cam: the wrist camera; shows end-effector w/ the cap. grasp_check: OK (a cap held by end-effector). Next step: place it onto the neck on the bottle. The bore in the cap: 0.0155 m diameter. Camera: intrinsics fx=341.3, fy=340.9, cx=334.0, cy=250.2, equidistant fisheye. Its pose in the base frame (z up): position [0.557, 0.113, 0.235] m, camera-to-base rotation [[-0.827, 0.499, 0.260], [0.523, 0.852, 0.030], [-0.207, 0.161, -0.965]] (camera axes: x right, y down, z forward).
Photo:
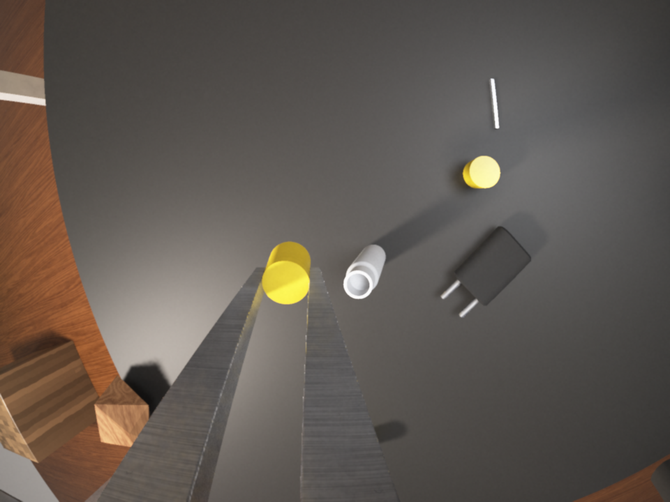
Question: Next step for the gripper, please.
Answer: Swing the cap's tail end 14° to the left and 10° toward the top of the picture, pivoting on its leading end. Move the cap 31.6 mm to the right and 12.1 mm toward the bottom of the picture. Then push it straight on.
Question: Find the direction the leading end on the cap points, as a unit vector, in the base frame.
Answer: [0.11, -0.28, -0.95]
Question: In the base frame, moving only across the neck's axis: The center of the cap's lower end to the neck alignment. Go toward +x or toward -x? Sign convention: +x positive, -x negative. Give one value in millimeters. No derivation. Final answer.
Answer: -20.3
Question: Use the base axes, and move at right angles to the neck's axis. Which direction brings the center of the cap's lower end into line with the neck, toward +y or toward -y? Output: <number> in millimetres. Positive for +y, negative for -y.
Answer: +27.1
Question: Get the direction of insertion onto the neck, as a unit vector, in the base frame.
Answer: [0.00, 0.00, -1.00]
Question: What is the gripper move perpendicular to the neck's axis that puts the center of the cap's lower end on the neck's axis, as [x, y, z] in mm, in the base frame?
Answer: [-20.3, 27.1, 0.0]
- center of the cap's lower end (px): [290, 260]
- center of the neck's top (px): [358, 284]
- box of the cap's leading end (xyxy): [269, 241, 310, 279]
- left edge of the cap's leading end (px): [269, 261]
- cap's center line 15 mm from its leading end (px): [287, 273]
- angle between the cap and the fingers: 0°
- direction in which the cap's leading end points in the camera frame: [-0.04, -0.34, 0.94]
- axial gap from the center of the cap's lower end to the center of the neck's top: 7.9 mm
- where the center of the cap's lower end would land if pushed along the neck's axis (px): [295, 257]
